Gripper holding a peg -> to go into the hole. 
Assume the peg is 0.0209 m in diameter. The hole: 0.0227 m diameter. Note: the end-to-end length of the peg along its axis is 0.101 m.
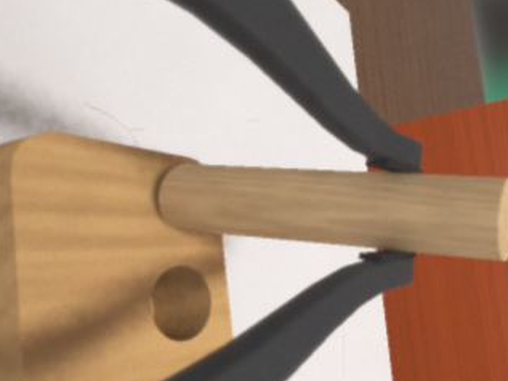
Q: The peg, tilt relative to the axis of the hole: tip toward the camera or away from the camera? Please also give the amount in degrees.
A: away, 4°

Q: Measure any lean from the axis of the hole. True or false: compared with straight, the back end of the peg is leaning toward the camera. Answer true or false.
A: true

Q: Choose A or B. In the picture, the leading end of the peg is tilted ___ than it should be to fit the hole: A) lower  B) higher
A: B

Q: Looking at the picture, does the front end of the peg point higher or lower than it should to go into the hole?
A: higher

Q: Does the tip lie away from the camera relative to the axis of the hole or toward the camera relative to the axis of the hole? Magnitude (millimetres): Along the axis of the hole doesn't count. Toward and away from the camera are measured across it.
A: away, 5.7 mm
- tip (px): (188, 197)
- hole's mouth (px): (183, 302)
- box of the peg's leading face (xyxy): [158, 163, 214, 230]
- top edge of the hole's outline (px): (175, 266)
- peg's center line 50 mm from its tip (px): (329, 207)
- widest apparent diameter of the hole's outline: 76 px
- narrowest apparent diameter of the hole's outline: 61 px
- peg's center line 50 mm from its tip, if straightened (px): (332, 165)
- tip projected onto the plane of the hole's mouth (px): (177, 199)
